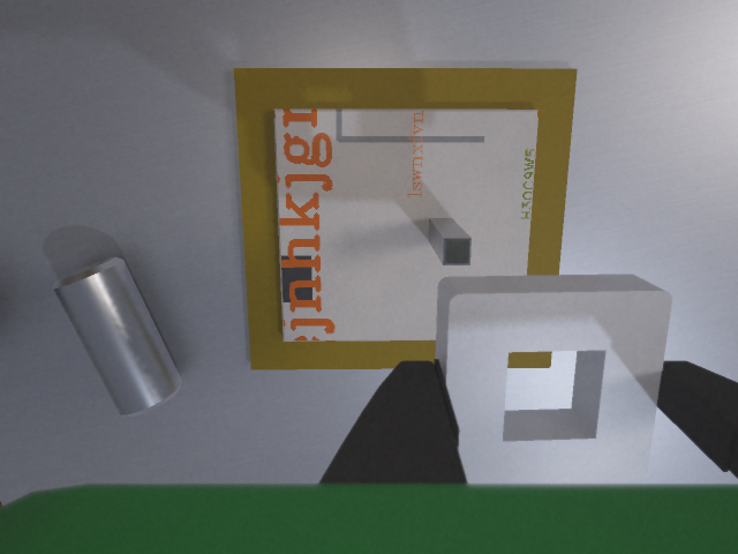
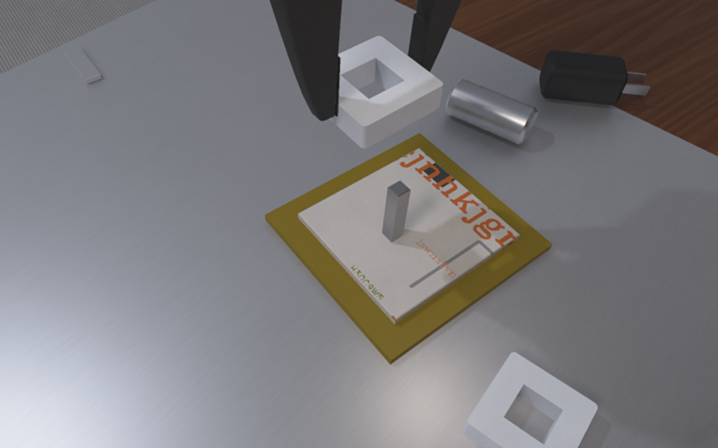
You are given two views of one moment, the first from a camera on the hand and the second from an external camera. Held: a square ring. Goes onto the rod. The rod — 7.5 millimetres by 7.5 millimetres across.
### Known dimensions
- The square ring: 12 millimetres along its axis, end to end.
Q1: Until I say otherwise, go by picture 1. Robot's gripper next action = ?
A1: Swing the square ring's back end 2° left, pivoting on its leading end. Move the square ring 8.3 mm left and 14.4 mm toward the top of the picture. Then push it straight on.
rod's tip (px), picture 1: (457, 252)
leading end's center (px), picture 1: (532, 369)
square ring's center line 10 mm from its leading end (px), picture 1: (550, 392)
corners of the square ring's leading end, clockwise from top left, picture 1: (437, 276), (639, 273), (616, 453), (431, 459)
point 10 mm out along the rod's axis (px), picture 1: (464, 261)
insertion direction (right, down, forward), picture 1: [-0.02, -0.26, 0.97]
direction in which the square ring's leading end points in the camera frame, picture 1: [-0.06, -0.26, 0.96]
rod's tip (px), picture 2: (399, 187)
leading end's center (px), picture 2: (371, 101)
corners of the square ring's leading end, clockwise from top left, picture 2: (302, 94), (378, 58), (441, 107), (363, 150)
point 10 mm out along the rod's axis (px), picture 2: (401, 172)
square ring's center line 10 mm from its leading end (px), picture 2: (372, 81)
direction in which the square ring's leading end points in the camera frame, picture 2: [-0.01, 0.61, 0.79]
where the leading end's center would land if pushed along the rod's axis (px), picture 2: (365, 176)
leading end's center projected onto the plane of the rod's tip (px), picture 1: (485, 303)
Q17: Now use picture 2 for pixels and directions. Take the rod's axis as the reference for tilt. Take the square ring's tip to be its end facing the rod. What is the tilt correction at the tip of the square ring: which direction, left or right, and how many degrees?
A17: Left, 2°
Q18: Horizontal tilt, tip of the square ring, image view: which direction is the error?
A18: Right
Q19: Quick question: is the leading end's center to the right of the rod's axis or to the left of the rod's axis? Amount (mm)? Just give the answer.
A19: left, 16.0 mm
